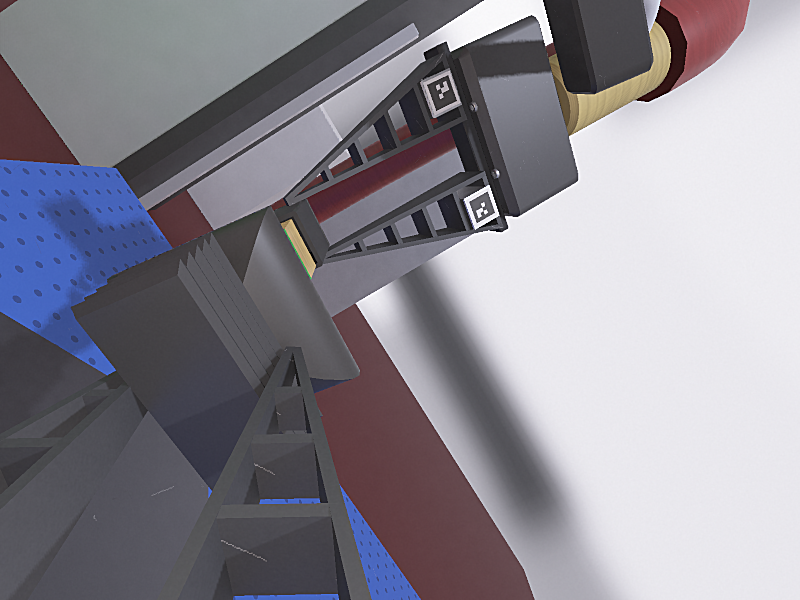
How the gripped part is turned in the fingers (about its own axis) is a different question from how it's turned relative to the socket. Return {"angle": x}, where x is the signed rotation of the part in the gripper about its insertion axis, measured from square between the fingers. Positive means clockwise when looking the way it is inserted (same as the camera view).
{"angle": -22.6}
